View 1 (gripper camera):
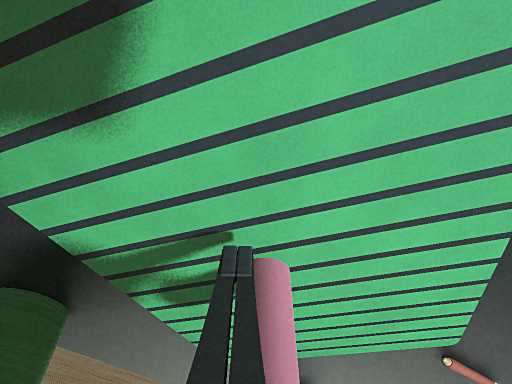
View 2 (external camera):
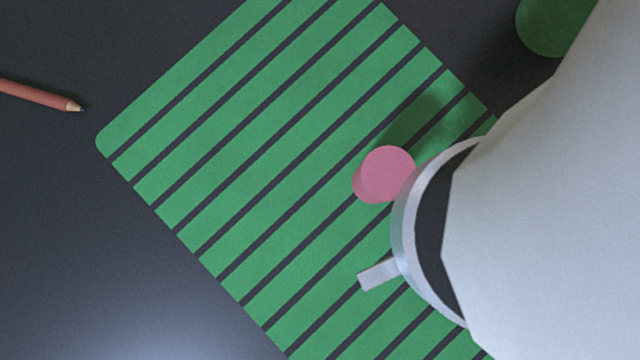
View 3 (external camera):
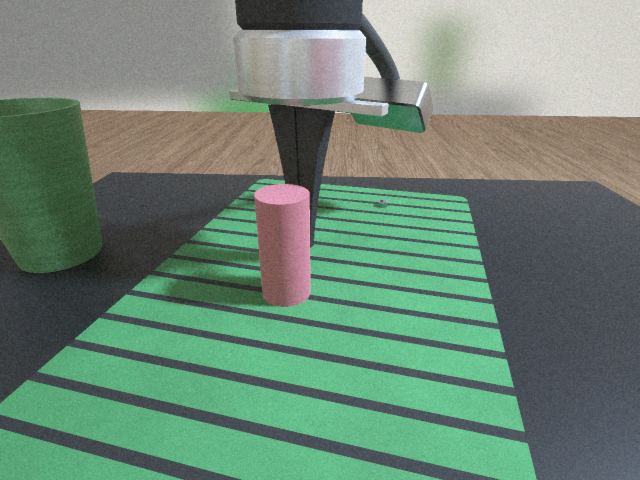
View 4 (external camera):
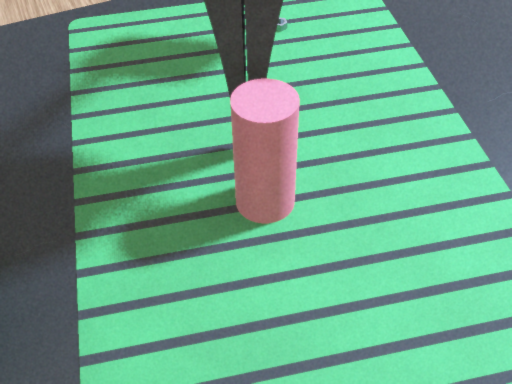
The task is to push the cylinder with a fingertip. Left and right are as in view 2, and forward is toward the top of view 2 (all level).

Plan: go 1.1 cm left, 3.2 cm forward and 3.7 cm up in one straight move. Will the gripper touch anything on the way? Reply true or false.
true
